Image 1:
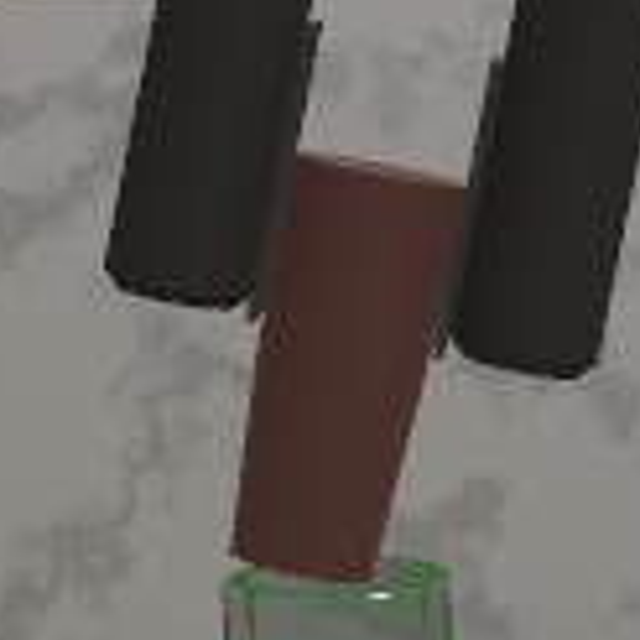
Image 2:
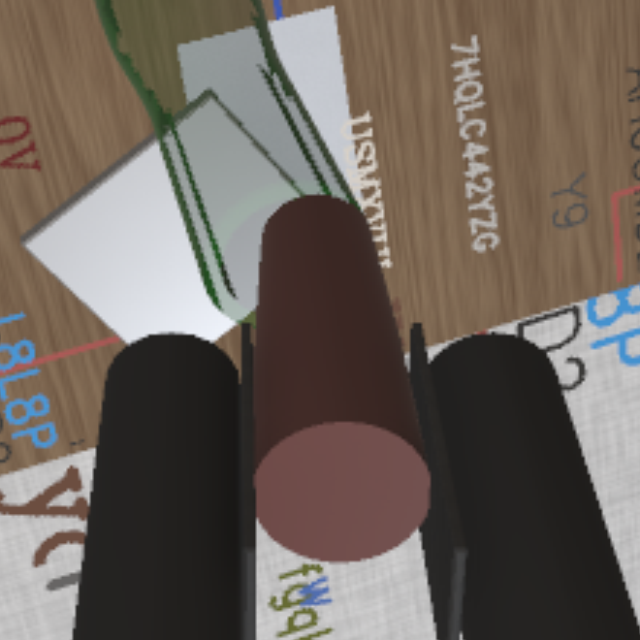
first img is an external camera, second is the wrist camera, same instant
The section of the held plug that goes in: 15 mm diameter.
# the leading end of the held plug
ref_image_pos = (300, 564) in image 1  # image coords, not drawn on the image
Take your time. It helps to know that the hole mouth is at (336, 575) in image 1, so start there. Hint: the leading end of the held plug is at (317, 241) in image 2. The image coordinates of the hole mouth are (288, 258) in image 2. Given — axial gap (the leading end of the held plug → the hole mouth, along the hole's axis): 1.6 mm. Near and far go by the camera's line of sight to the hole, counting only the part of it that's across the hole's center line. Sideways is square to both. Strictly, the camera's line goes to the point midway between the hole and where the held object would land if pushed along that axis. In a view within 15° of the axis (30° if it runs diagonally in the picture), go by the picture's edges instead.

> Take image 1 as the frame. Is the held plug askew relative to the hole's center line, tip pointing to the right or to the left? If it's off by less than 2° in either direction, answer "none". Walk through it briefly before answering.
Tip at (300, 564)
30 mm back along its center line: (368, 228)
If it were straight, that would be at (291, 222)
The difference has a component of 76.4 px to the right
At about 11.45 px/mm, that's 76.4 / 11.45 = 6.7 mm
Its rear end leans asin(6.7 / 30) = 13° that way, so its tip points to the left
Answer: Left

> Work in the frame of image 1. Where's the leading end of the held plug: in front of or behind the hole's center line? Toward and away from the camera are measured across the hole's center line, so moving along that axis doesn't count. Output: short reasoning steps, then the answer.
Image 1: tip at (300, 564), hole at (336, 575)
Image 2: tip at (317, 241), hole at (288, 258)
Let g be the gap along the axis, d the offset away from image 1's camera, and s the offset to the right in image 1
s ≈ -3.1 mm
In image 1 it looks 1.0 mm out along the axis: 0.98 g + 0.18 d = 1.0
In image 2 it looks -0.3 mm out along the axis: 0.63 g + 0.74 d - 0.23 s = -0.3
Solving: g = 1.5 mm, d = -2.7 mm
Answer: In front

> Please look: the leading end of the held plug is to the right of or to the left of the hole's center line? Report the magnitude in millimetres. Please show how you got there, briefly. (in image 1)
Tip at (300, 564), hole at (336, 575)
Gap along the axis ≈ 1.6 mm
Pushed straight in, it lands at (301, 582)
Its miss has a component of 35.1 px to the left
Scale that way ≈ 11.39 px/mm
Offset = 35.1 / 11.39 = 3.1 mm
Answer: 3.1 mm left
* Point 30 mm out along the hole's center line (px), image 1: (327, 236)
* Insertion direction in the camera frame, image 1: [0.03, 1.00, 0.03]
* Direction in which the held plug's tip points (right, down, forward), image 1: [-0.20, 0.98, 0.00]
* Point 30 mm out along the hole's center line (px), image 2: (371, 452)
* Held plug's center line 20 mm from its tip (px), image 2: (329, 368)
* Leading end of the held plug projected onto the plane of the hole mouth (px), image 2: (313, 233)

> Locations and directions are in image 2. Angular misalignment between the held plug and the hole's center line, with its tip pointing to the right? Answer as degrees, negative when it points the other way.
12

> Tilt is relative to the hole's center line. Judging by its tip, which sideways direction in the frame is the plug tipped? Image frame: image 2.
Right
